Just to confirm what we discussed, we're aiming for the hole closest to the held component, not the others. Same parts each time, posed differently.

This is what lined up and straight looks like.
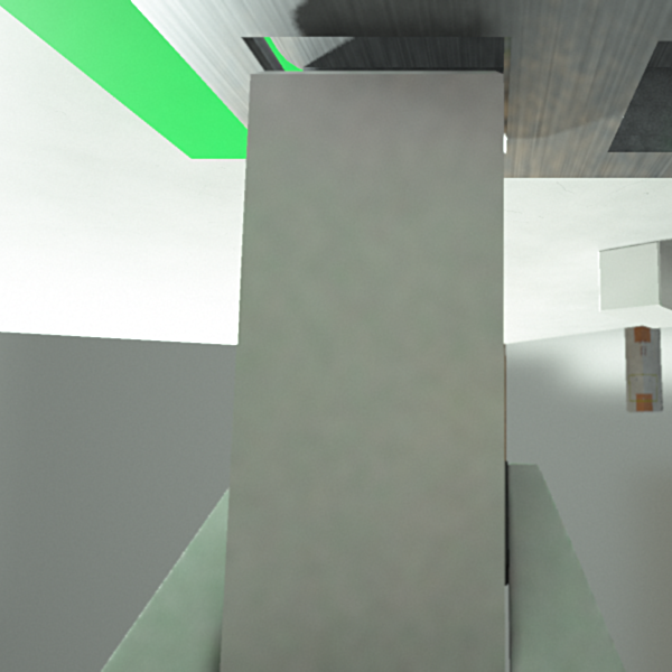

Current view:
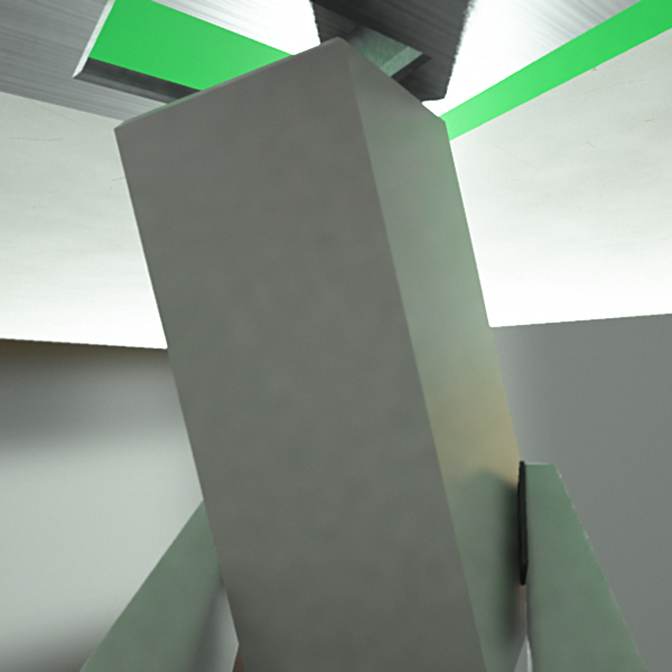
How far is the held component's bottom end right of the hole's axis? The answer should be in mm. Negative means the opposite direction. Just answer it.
+7.1
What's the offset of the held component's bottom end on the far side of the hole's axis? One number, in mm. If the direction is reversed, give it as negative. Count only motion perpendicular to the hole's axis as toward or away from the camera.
+3.2
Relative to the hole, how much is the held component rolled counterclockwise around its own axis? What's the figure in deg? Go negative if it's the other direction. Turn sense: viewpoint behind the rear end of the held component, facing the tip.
-28
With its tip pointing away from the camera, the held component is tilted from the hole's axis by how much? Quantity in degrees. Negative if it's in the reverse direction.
-3
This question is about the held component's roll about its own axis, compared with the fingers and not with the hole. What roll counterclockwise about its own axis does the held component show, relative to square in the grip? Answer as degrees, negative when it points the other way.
+15
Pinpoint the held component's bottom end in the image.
[300, 117]
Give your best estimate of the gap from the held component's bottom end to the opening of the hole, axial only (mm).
6.0 mm

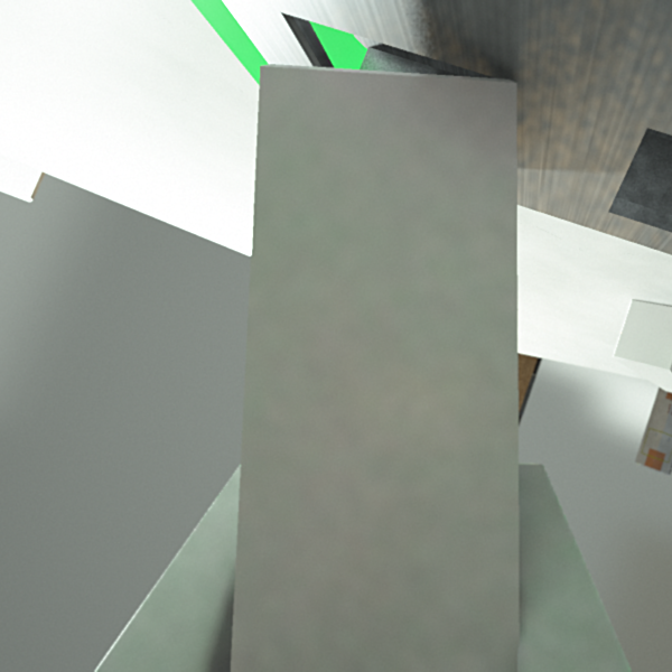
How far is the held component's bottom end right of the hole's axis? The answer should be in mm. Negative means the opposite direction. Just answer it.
-2.1
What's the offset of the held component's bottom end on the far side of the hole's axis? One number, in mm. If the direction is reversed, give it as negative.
-6.0
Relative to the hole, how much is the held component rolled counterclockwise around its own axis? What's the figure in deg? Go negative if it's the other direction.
-9
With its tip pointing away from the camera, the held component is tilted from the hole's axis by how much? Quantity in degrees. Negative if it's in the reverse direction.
+6
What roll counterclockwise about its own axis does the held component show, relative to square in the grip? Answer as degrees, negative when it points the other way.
-7
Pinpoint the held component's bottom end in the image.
[398, 127]
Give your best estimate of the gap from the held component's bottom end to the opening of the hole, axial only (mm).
6.9 mm

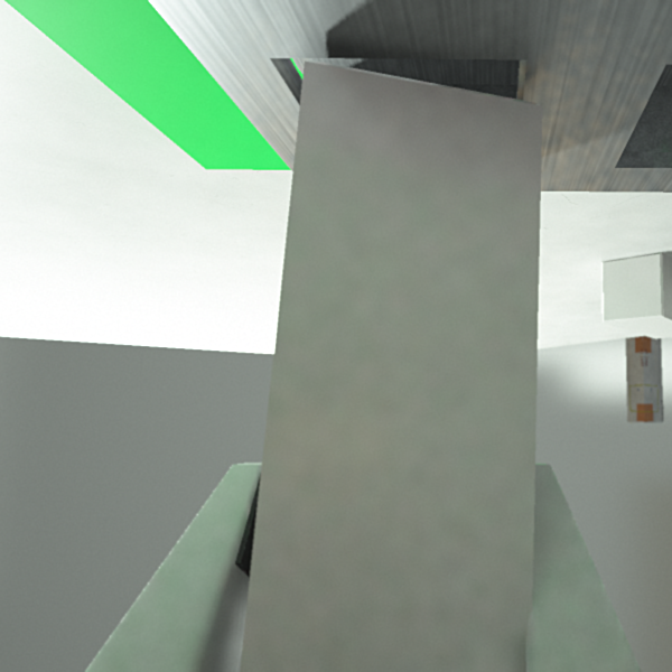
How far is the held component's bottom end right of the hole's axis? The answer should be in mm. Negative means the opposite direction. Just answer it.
0.0
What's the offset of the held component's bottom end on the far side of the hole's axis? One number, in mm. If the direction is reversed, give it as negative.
0.0
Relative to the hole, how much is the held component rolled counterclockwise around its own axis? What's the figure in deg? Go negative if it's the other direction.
-15
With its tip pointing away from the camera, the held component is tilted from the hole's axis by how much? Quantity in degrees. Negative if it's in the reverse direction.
+3
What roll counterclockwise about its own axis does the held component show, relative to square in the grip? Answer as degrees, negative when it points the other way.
-15
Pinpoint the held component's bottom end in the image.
[415, 138]
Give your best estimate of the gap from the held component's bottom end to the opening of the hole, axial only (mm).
3.0 mm

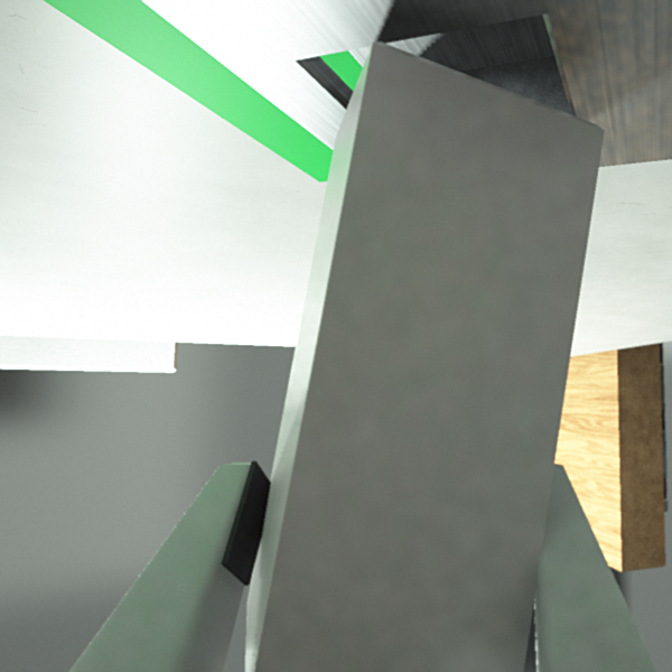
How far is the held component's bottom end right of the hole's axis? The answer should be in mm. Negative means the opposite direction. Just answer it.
-0.1
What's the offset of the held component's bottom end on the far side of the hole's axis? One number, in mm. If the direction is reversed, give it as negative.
0.0
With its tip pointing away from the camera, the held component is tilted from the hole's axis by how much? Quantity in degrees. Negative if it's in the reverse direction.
-2
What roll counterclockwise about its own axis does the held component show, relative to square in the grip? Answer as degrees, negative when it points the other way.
-23
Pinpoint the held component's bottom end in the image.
[457, 128]
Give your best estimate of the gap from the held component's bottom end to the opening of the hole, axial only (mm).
4.1 mm

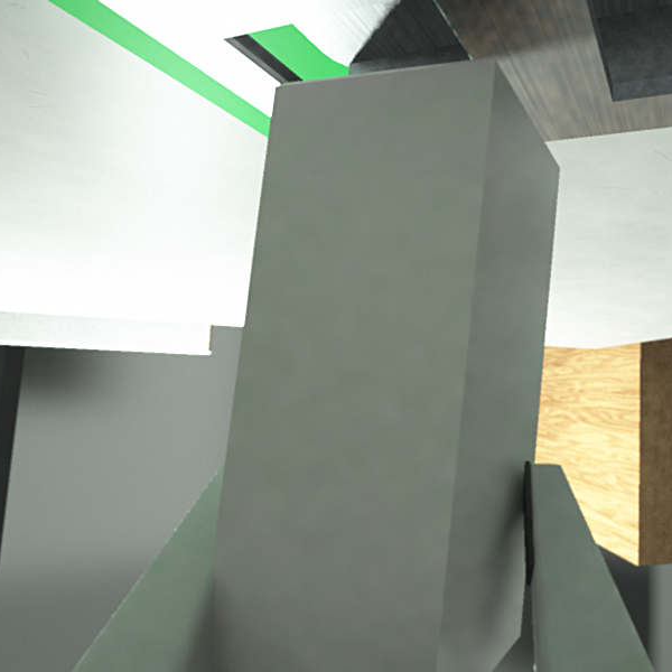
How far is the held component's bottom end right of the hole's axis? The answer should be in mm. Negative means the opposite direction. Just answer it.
+10.1
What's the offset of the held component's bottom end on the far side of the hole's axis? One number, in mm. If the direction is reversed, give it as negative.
-9.8
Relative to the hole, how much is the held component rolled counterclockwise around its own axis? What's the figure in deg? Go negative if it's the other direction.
+1
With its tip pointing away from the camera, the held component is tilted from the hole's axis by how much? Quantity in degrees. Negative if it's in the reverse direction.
-1
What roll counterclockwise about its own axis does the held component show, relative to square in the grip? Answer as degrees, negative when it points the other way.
+20
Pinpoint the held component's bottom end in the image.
[433, 125]
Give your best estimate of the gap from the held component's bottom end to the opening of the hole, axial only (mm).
12.4 mm

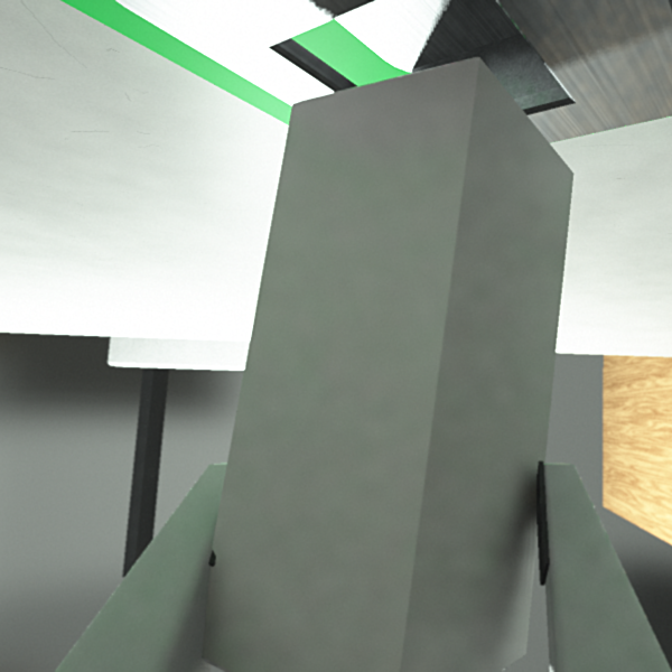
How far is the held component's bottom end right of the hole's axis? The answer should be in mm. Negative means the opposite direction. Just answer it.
+2.3
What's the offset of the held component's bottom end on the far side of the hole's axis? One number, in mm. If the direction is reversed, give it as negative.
+3.3
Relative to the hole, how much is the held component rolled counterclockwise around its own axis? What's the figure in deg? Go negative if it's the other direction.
-1
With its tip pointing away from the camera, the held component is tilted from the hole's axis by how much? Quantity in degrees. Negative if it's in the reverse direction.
+1
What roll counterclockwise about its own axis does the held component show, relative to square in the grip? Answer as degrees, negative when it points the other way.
+29
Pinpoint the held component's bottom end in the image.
[443, 135]
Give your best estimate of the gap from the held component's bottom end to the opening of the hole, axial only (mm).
9.5 mm

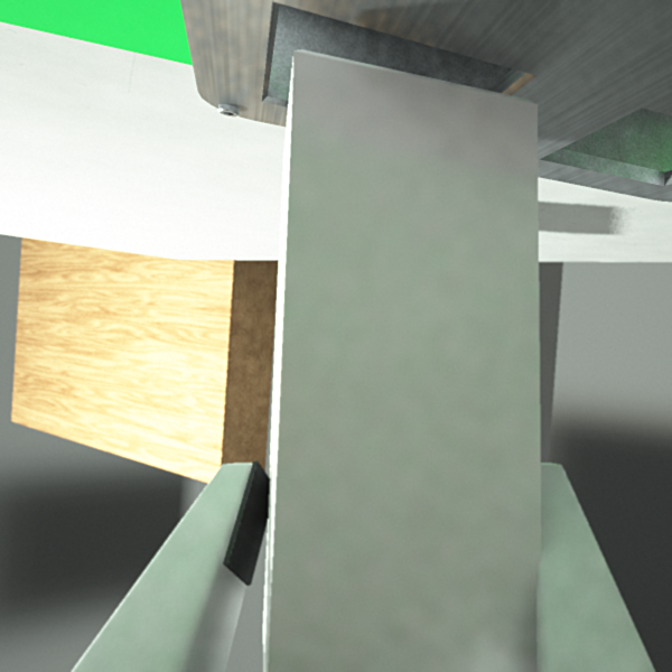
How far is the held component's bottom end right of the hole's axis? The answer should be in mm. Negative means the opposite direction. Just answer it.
+2.7
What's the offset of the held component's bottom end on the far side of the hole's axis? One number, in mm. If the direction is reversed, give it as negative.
+0.8
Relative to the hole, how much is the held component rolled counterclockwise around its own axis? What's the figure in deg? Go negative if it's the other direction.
+2
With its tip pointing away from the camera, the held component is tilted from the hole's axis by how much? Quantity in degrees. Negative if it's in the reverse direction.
+8
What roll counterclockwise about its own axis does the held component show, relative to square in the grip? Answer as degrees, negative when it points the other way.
-22
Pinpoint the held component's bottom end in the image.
[397, 127]
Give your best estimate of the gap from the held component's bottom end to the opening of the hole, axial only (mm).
6.2 mm
